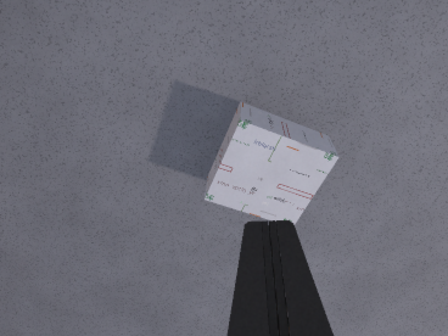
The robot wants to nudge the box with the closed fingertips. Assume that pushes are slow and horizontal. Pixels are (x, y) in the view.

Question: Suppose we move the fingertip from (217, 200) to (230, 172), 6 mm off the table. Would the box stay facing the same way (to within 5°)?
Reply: No.
